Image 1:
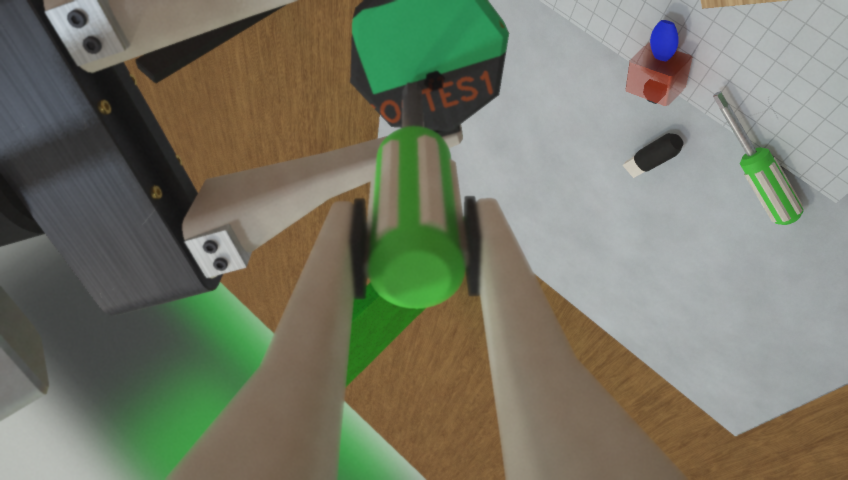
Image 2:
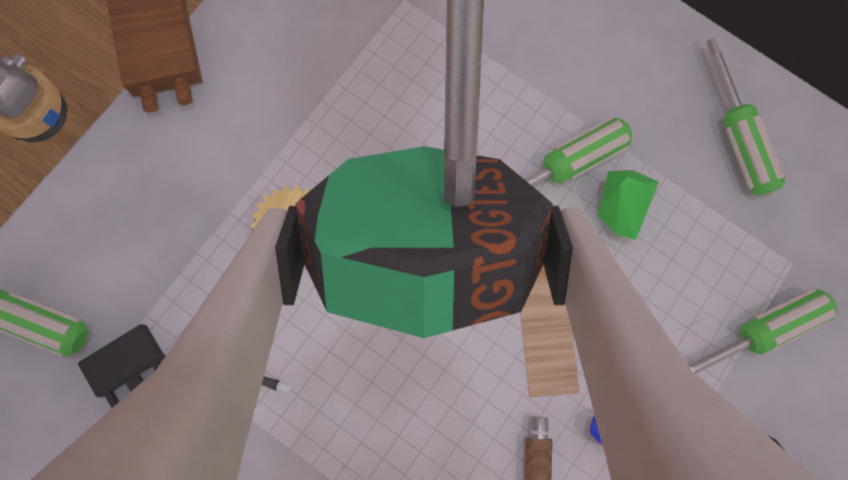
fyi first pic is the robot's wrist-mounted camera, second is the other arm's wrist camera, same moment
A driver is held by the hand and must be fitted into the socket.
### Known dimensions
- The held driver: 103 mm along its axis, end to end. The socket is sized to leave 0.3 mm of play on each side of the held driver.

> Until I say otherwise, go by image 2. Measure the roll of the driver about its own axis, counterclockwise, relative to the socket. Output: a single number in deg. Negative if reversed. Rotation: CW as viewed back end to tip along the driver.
-16
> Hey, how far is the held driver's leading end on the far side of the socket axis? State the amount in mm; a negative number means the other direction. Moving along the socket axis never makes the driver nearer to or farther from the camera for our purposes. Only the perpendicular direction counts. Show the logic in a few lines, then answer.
Image 2: tip at x=459, y=200, socket at x=458, y=194
Image 1: tip at x=412, y=90, socket at x=434, y=81
Let g be the gap along the axis, d the offset away from image 2's camera, and s the offset to the right in image 2
s ≈ 0.2 mm
In image 2 it looks -1.3 mm out along the axis: 0.88 g + 0.47 d = -1.3
In image 1 it looks -7.6 mm across the axis (right is positive): 0.99 d + 0.13 s = -7.6
Solving: g = 2.6 mm, d = -7.7 mm
So: -7.7
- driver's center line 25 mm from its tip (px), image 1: x=413, y=120
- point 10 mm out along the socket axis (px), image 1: x=436, y=92
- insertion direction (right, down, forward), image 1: [-0.02, -0.55, 0.83]
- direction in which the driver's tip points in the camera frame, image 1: [-0.02, -0.55, 0.83]
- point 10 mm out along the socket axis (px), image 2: x=459, y=150
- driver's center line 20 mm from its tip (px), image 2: x=462, y=103
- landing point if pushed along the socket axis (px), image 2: x=458, y=212
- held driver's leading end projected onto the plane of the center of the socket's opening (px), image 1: x=412, y=87
